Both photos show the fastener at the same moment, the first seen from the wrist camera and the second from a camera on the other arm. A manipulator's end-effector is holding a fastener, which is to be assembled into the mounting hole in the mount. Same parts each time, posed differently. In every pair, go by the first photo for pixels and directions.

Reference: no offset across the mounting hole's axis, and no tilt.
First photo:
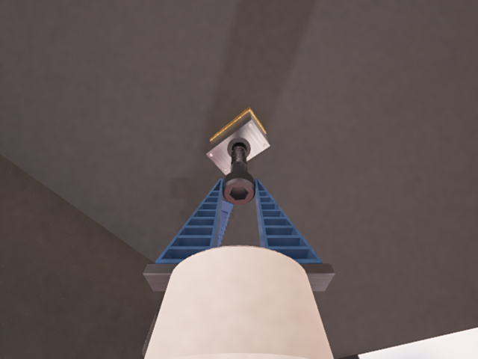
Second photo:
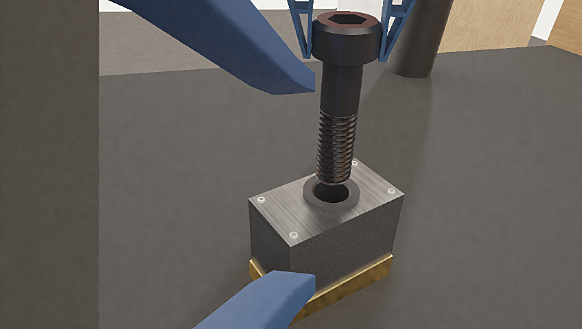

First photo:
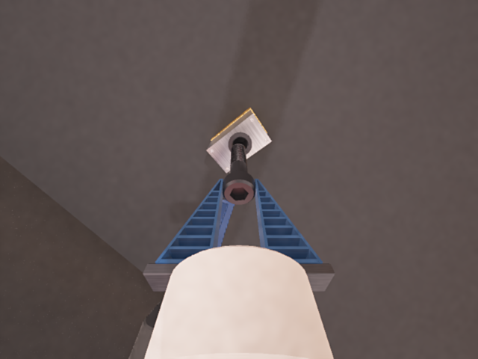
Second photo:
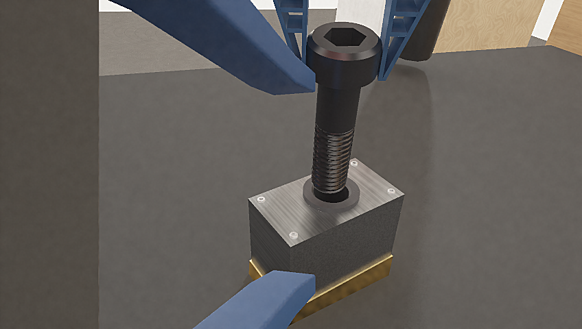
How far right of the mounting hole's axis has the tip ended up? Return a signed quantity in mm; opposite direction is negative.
-2.3

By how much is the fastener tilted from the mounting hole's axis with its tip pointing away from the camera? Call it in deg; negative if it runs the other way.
-9

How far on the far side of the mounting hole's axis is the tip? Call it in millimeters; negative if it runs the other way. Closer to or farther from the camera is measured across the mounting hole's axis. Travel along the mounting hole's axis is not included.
4.3
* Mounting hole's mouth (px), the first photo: (240, 144)
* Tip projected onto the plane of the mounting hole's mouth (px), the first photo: (238, 148)

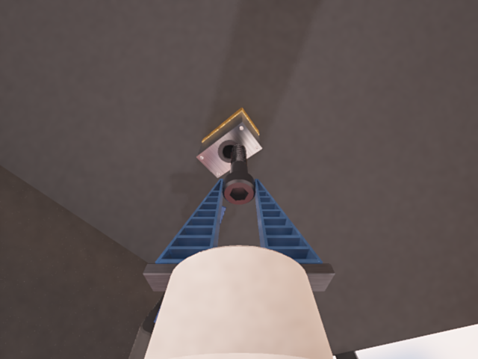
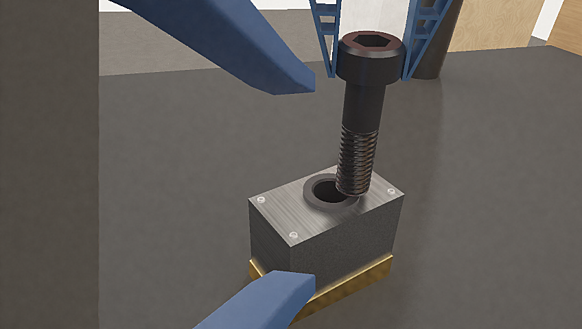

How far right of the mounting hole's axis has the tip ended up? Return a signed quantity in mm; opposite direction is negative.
11.8

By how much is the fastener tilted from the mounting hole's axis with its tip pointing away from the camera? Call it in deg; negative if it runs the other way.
-1

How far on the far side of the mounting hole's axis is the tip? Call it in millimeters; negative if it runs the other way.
-3.7
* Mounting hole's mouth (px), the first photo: (230, 152)
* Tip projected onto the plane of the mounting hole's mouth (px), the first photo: (239, 150)

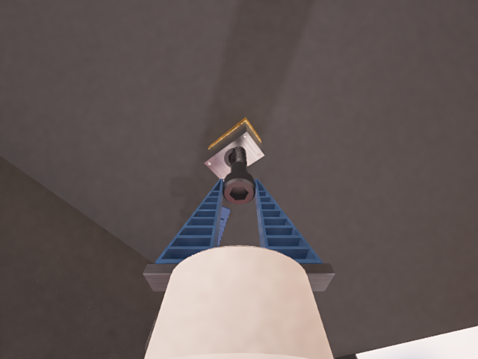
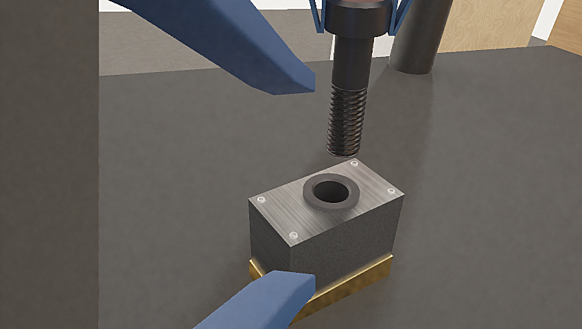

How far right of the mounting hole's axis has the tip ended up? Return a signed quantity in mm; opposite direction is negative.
5.1

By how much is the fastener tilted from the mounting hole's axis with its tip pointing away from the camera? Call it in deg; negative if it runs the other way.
0

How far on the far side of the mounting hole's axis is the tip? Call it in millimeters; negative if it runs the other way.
-17.8
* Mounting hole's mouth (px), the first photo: (235, 158)
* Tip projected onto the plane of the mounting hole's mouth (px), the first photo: (238, 147)

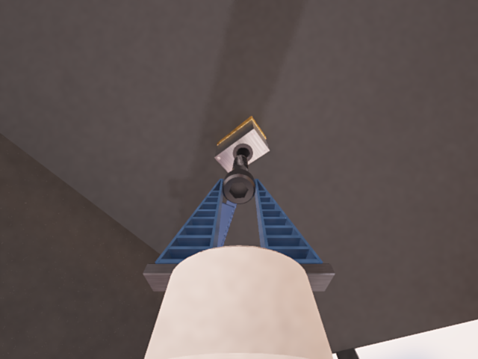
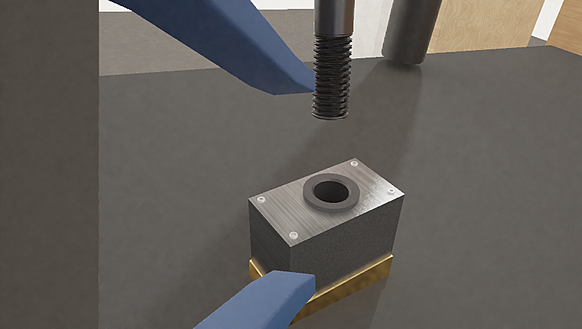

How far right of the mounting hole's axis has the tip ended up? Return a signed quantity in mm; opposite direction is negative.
-3.5

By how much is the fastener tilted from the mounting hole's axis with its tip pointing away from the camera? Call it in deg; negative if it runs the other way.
11

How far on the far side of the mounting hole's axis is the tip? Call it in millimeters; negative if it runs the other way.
-9.1
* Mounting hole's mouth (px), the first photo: (242, 153)
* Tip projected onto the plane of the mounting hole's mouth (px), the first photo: (240, 148)

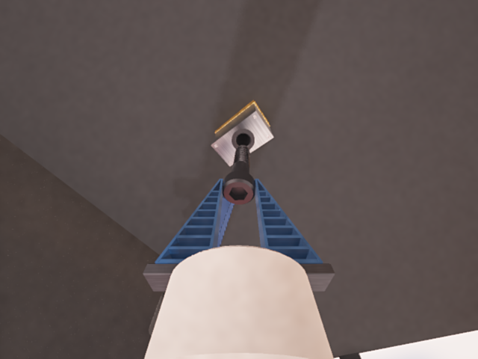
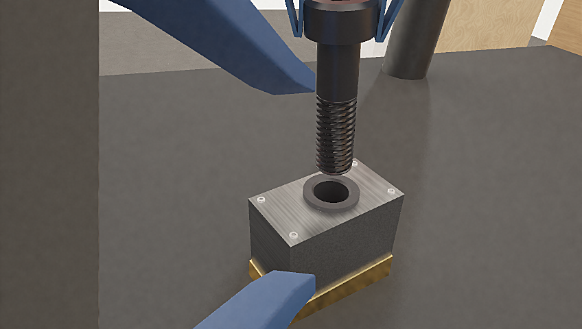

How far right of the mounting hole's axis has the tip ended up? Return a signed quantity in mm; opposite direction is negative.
-0.4

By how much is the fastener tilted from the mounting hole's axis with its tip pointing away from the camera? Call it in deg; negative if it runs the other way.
-1

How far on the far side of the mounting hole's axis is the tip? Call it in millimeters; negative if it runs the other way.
6.5
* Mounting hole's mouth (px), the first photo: (243, 140)
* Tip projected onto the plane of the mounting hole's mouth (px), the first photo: (242, 145)
